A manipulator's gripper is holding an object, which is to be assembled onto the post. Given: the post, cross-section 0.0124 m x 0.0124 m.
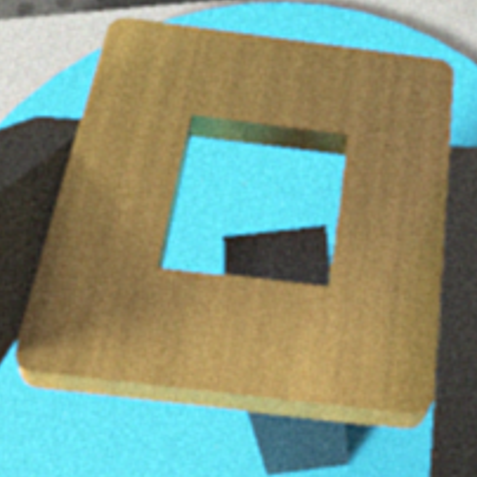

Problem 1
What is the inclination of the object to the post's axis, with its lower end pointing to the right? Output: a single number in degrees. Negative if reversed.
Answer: -6.4
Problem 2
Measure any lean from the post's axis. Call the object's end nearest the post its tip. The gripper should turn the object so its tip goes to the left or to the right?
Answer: So the tip goes to the right.
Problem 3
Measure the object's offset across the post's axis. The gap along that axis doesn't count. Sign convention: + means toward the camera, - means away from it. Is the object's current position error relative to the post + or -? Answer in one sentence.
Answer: The error is -.
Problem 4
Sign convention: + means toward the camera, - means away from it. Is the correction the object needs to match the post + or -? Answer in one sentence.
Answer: The correction is +.
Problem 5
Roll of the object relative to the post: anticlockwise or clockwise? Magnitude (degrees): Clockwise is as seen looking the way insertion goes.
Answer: clockwise, 11.1 degrees
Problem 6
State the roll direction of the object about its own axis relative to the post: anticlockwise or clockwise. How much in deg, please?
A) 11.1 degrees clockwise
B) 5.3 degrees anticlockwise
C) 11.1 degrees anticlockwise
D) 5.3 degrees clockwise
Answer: A
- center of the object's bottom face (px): (256, 218)
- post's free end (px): (277, 280)
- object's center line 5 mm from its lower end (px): (257, 198)
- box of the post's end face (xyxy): [222, 224, 334, 340]
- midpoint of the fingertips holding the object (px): (273, 176)
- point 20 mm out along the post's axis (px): (263, 206)
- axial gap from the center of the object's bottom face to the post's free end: 1.0 cm
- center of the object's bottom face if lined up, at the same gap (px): (270, 244)
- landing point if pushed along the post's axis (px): (263, 254)
